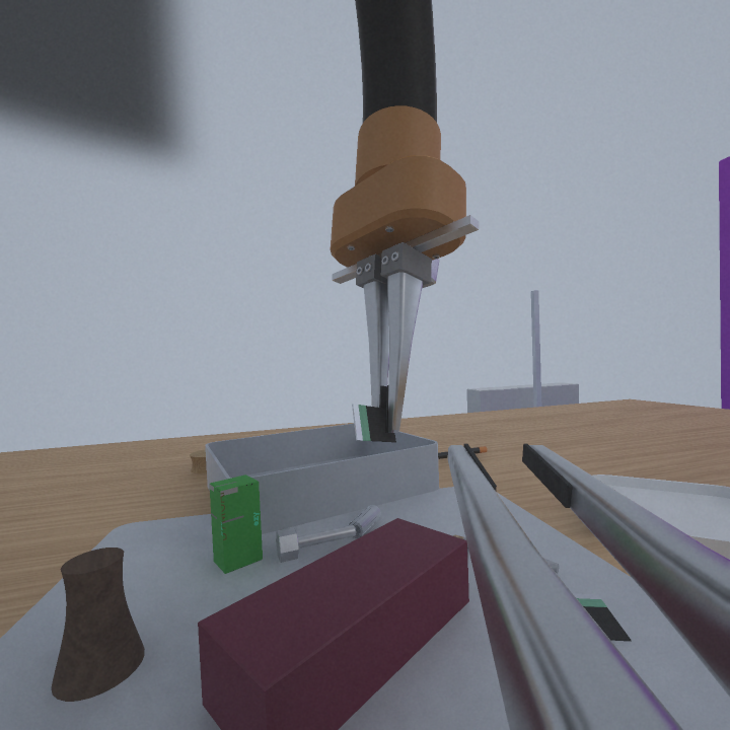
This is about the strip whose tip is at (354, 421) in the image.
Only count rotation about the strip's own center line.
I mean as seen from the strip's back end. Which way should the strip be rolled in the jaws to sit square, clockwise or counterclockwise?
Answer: counterclockwise

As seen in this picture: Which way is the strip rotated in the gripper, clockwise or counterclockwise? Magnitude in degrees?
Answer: counterclockwise, 16°

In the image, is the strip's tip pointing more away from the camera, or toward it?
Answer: toward

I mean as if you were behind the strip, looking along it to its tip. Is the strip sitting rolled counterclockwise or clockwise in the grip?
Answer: clockwise
